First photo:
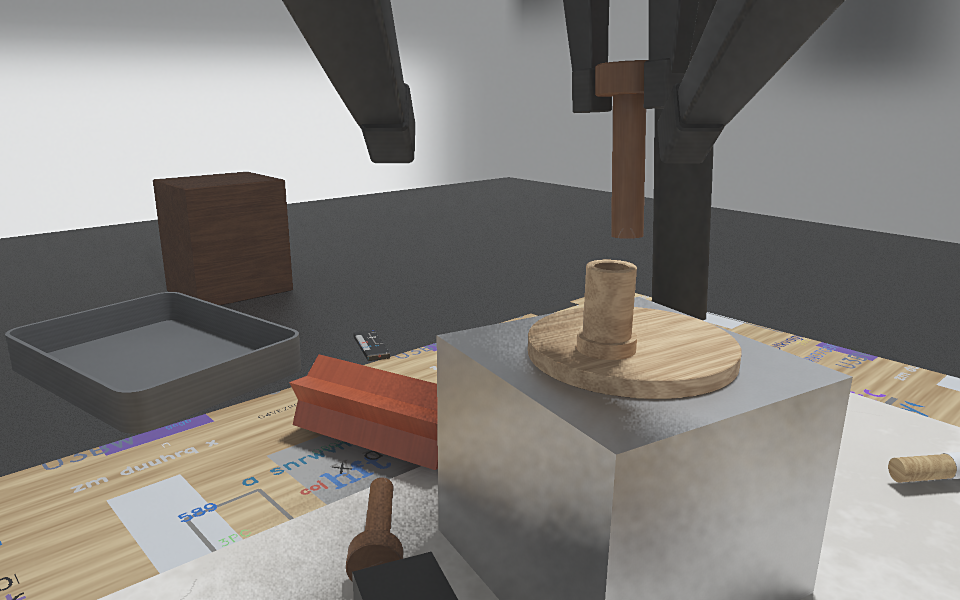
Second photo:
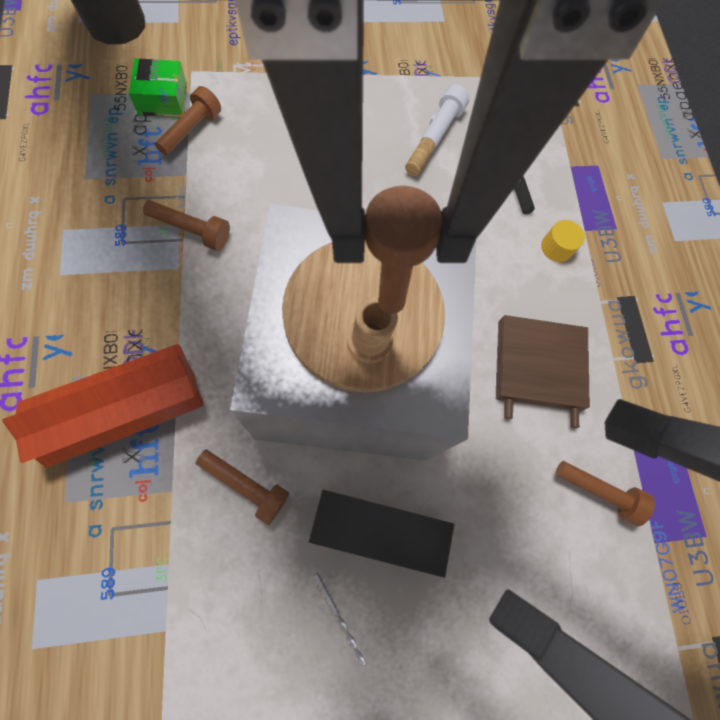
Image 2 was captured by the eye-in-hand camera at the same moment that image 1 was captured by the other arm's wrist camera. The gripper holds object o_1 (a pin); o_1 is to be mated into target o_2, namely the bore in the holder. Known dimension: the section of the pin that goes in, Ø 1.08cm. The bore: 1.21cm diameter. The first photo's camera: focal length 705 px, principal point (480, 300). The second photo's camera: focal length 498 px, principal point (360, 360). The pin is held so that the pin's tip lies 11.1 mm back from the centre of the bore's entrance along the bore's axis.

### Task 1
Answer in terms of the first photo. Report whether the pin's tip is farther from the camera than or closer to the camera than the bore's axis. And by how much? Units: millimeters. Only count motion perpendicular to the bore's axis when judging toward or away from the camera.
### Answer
Closer, 2 mm
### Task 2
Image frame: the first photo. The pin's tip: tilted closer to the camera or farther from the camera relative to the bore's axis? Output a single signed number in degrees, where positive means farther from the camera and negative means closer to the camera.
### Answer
-4
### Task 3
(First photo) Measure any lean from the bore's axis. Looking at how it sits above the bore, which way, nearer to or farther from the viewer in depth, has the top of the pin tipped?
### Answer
Away from the viewer
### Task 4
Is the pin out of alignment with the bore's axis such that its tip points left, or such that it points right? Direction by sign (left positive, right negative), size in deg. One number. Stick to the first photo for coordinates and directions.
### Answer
-3
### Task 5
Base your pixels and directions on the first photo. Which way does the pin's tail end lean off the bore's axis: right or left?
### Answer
Left
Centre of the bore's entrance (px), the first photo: (611, 265)
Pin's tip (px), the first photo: (627, 236)
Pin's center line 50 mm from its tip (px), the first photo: (629, 84)
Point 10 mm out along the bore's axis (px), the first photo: (613, 237)
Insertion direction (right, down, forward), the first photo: [-0.01, 0.95, 0.30]
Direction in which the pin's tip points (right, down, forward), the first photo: [0.03, 0.97, 0.23]
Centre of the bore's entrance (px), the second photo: (377, 316)
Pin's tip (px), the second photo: (391, 301)
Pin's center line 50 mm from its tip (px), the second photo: (402, 229)
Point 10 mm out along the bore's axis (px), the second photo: (379, 306)
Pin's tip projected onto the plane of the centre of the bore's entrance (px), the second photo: (387, 312)
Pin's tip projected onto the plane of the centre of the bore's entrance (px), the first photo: (625, 267)
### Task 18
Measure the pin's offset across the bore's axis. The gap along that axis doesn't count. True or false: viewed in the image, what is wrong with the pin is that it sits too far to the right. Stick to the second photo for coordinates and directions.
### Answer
True
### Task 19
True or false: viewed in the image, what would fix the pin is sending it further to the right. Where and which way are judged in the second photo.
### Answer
False
